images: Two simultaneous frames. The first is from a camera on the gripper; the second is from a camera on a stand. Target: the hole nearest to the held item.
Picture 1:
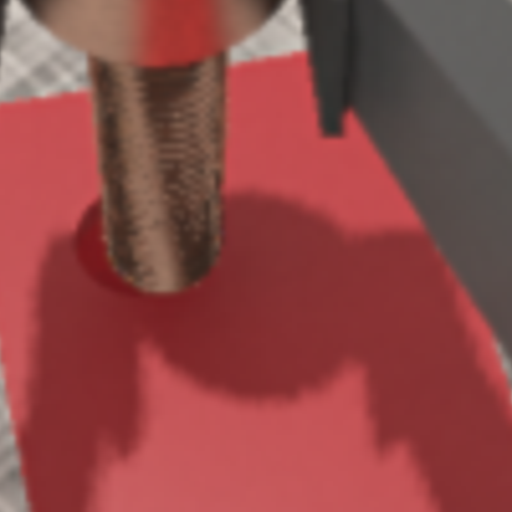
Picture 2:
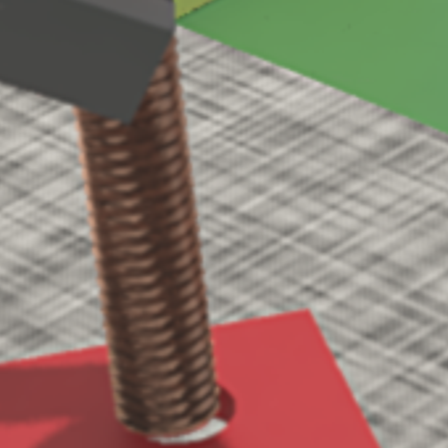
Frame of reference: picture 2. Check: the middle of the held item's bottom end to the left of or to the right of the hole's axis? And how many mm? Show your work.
Leading end at (168, 411), hole at (178, 408)
Gap along the axis ≈ 2.2 mm
Pushed straight in, it lands at (169, 423)
Its miss has a component of 10.8 px to the left
Scale that way ≈ 6.7 px/mm
Offset = 10.8 / 6.7 = 1.6 mm
=> 1.6 mm left
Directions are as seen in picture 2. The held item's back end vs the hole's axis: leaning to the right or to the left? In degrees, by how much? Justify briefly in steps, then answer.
Leading end at (168, 411)
30 mm back along its center line: (145, 239)
If it were straight, that would be at (154, 240)
The difference has a component of 8.5 px to the left
At about 6.95 px/mm, that's 8.5 / 6.95 = 1.2 mm
Its back end leans asin(1.2 / 30) = 2° that way, so its leading end points to the right
=> 2° left
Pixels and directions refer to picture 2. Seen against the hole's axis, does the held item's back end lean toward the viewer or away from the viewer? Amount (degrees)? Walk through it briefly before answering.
Leading end at (168, 411)
30 mm back along its center line: (145, 239)
If it were straight, that would be at (154, 240)
The difference has a component of 2.1 px away from the viewer
At about 3.59 px/mm, that's 2.1 / 3.59 = 0.6 mm
Its back end leans asin(0.6 / 30) = 1° that way, so its leading end points toward the viewer
=> 1° away
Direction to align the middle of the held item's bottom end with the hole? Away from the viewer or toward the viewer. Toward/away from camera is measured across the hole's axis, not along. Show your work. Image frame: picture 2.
Picture 2: leading end at (168, 411), hole at (178, 408)
Picture 1: leading end at (164, 242), hole at (136, 239)
Let g be the gap along the axis, d the offset away from picture 2's camera, and s the offset to the right in picture 2
s ≈ -1.6 mm
In picture 2 it looks -0.3 mm out along the axis: 0.83 g + 0.56 d = -0.3
In picture 1 it looks 3.7 mm across the axis (right is positive): -1.0 d = 3.7
Solving: g = 2.1 mm, d = -3.7 mm
=> Away
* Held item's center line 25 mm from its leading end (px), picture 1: (161, 162)
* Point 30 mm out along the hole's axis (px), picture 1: (134, 133)
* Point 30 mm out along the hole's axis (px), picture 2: (165, 239)
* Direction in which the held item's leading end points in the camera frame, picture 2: [0.17, 0.86, 0.49]
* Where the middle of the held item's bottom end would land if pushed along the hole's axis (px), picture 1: (164, 249)
